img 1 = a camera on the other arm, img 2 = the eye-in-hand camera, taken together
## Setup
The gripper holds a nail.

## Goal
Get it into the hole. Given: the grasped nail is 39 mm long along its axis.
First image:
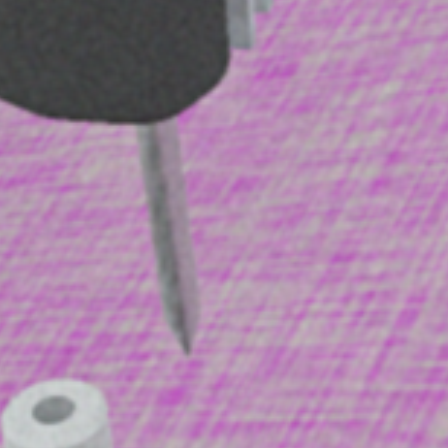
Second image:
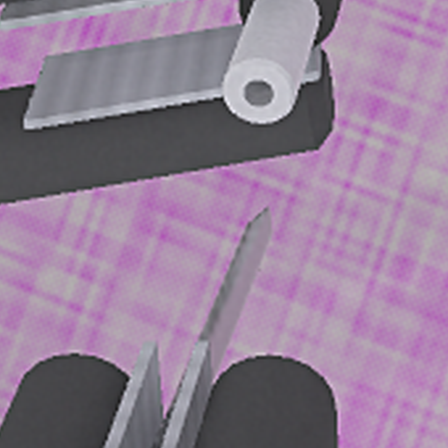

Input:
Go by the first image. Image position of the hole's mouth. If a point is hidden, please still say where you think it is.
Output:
[53, 409]
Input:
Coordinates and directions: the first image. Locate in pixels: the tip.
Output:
[188, 354]
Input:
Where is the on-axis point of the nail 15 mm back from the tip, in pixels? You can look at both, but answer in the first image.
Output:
[161, 163]
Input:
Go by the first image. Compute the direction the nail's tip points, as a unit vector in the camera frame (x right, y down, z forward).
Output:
[0.01, 0.84, 0.54]
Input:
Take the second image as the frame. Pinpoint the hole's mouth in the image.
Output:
[258, 93]
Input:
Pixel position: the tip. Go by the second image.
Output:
[268, 208]
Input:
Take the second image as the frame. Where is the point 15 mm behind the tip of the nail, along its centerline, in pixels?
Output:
[223, 316]
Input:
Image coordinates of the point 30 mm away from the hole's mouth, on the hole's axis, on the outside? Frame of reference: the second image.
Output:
[184, 307]
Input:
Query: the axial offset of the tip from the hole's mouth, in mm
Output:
4 mm
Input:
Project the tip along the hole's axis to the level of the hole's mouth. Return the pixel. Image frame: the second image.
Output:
[277, 179]
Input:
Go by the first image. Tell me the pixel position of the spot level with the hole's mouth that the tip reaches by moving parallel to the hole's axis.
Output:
[194, 409]
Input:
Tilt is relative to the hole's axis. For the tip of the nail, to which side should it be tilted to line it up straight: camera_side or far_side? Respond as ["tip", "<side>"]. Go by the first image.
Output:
["tip", "camera_side"]
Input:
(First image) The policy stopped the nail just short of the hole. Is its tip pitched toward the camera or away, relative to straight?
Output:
Its tip is pitched away from the camera.
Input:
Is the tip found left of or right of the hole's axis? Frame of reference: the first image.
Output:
Right
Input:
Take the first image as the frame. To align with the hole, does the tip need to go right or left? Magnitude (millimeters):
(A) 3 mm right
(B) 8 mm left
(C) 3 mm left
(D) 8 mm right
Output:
B
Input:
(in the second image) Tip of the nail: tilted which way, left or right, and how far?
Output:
3° to the right
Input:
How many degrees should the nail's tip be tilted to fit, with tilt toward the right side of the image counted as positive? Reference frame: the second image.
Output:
-3°
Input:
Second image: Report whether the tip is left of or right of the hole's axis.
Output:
Right
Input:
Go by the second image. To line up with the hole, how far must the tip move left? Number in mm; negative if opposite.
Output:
4
